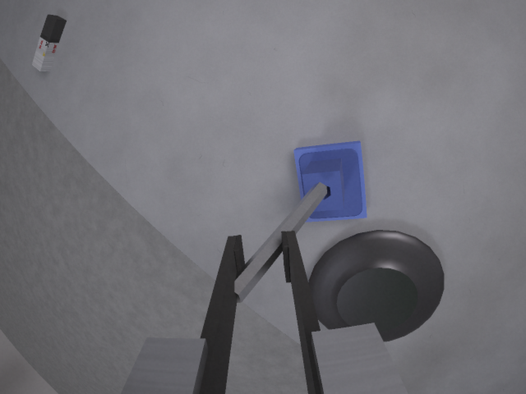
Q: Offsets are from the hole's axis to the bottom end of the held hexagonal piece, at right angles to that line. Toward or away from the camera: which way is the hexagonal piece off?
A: Toward the camera

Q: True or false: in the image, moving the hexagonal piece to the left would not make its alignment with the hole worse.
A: False

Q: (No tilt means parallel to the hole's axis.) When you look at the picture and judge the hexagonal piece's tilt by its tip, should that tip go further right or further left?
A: The tip should go further left.

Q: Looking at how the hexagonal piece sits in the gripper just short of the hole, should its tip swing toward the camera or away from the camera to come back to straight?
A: Its tip should swing 18° away from the camera.

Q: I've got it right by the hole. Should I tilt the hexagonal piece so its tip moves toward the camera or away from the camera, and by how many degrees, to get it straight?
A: Tip away from the camera, 18°

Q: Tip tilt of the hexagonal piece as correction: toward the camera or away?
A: As correction, the tip should be tilted 18° away from the camera.
